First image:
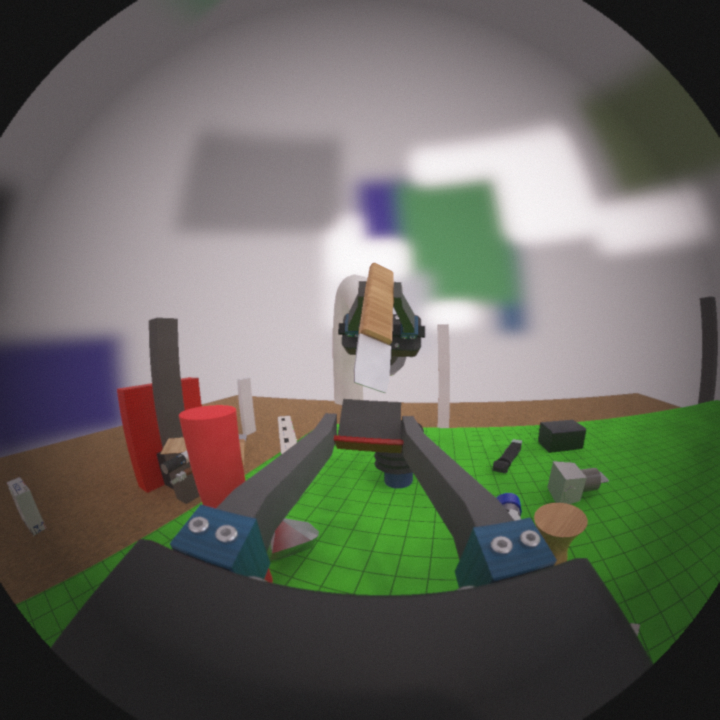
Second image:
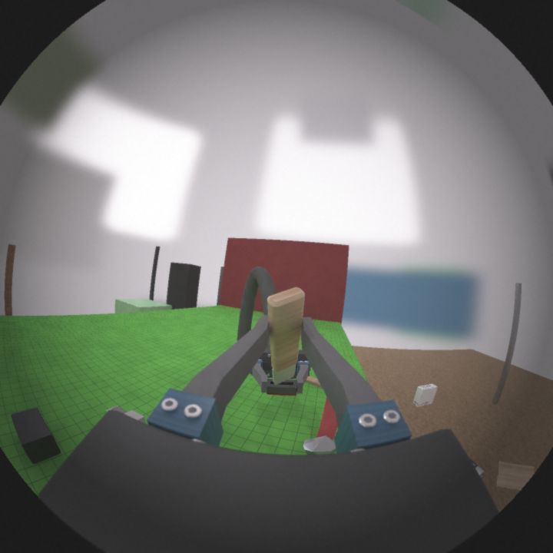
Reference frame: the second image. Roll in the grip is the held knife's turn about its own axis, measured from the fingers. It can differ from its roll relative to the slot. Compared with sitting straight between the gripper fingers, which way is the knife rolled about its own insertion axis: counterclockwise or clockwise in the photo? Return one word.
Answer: counterclockwise
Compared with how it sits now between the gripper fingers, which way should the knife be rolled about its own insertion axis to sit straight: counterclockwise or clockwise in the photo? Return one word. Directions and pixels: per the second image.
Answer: clockwise
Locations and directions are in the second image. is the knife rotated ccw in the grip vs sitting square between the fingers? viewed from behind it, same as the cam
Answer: yes
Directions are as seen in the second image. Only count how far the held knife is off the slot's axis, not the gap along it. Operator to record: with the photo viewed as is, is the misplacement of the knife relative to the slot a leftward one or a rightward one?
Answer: Rightward
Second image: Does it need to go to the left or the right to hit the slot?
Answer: left
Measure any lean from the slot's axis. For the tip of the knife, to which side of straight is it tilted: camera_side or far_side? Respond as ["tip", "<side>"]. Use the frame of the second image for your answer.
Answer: ["tip", "camera_side"]
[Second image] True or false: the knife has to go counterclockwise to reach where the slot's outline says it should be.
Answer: False.
